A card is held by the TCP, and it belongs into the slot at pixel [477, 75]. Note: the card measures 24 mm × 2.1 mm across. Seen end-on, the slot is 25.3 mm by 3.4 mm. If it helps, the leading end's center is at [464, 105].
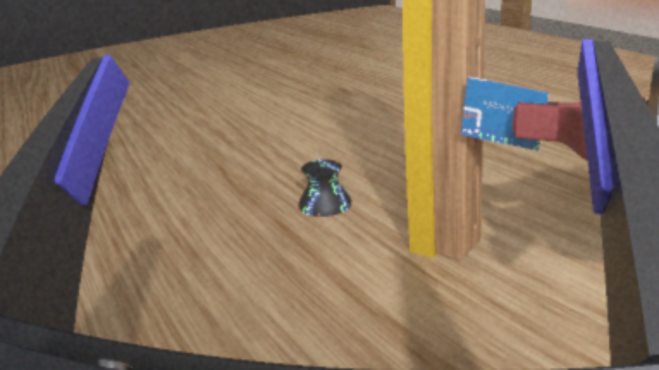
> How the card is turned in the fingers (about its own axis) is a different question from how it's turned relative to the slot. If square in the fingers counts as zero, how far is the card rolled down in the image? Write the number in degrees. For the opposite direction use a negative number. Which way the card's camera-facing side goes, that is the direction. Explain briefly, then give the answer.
Across its leading end, its midline runs from [461, 133] to [468, 77]
Square in the fingers, that would run from [459, 135] to [469, 76]
So it's rolled about 12° down in the image
Answer: 12

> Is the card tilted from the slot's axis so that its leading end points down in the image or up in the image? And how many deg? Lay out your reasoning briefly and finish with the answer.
Leading end at [464, 105]
10 mm back along its center line: [488, 111]
If it were straight, that would be at [487, 109]
The difference has a component of 1.6 px down in the image
At about 2.55 px/mm, that's 1.6 / 2.55 = 0.6 mm
Its rear end leans asin(0.6 / 10) = 3° that way, so its leading end points up in the image
Answer: up, 3 deg

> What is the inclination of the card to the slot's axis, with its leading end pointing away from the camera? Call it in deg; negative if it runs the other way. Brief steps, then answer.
If it were straight, the card would be seen about 66° from end-on
It's seen about 78° from end-on
Its rear end leans 78 - 66 = 12° away from the camera, so its leading end points towards the camera
Answer: -12

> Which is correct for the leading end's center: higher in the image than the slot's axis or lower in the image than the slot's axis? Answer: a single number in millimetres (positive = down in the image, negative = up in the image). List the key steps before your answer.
Leading end at [464, 105], slot at [477, 75]
Gap along the axis ≈ 1.8 mm
Pushed straight in, it lands at [460, 105]
Its miss has a component of 31.7 px down in the image
Scale that way ≈ 2.45 px/mm
Offset = 31.7 / 2.45 = 12.9 mm
Answer: 12.9

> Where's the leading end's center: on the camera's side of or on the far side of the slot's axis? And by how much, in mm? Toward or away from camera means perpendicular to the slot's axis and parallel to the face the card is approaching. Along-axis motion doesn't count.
camera's side, 13.1 mm

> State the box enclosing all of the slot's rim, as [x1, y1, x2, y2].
[475, 45, 479, 105]

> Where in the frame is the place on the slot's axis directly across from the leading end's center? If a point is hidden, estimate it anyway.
[481, 76]
